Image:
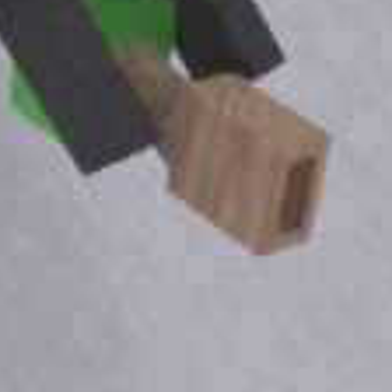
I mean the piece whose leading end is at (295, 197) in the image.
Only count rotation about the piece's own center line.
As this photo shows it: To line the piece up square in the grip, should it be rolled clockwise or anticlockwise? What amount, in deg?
anticlockwise, 18.2°

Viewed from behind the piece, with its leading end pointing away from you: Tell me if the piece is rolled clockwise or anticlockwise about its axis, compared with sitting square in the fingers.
anticlockwise
